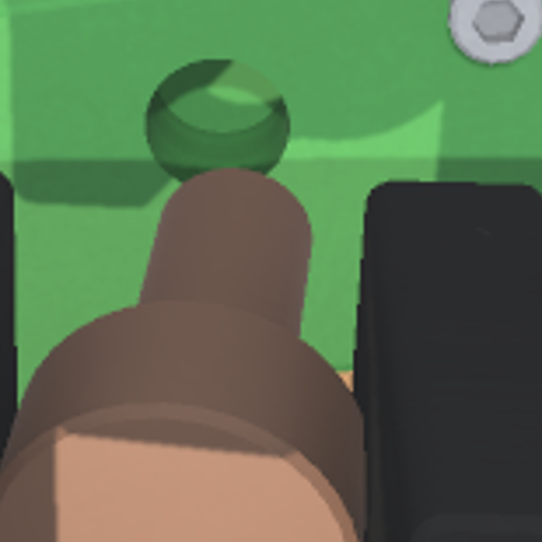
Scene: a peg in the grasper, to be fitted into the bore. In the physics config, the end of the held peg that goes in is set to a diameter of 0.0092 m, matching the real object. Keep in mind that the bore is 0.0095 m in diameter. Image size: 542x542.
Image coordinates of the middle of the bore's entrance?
(217, 126)

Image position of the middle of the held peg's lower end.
(236, 229)

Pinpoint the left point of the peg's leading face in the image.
(176, 223)

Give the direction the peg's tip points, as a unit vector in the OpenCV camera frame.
[0.11, -0.55, 0.83]

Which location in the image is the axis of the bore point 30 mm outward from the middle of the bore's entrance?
(199, 359)

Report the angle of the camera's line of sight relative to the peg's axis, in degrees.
30°

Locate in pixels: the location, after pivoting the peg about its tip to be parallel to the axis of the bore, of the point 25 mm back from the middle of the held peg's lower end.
(224, 459)

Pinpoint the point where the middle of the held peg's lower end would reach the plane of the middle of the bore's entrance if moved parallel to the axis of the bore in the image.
(242, 126)

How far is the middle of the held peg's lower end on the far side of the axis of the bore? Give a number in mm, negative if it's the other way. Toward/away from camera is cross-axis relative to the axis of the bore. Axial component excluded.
-0.2

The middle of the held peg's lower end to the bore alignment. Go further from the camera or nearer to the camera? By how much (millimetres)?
Further, 0.2 mm

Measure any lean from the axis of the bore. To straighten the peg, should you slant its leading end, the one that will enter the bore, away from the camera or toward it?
away

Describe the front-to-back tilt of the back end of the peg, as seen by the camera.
Leaning away from the camera
